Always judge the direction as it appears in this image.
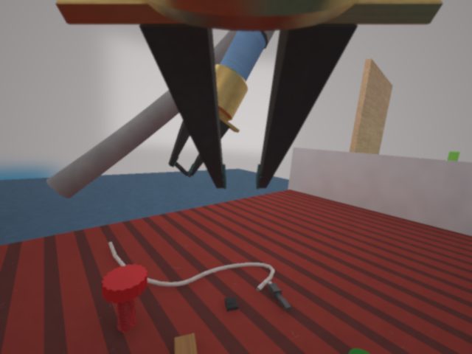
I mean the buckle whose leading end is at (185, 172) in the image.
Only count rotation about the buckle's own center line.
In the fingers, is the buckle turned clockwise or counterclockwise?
Clockwise

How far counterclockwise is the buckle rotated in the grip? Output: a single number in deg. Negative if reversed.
-17
